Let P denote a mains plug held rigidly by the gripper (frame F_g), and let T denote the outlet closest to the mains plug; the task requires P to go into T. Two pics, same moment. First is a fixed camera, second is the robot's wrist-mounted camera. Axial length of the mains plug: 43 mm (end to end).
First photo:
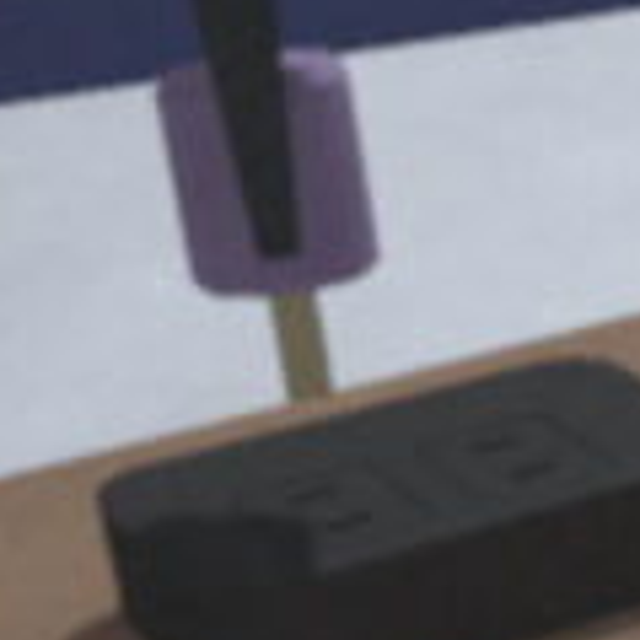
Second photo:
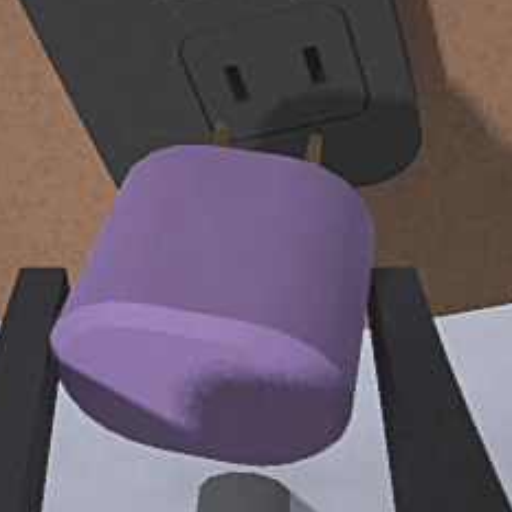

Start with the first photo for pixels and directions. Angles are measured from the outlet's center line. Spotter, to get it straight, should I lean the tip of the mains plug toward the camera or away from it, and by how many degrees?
Away from the camera, 7°

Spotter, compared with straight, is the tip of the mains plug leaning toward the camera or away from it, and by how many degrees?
Toward the camera, 7°
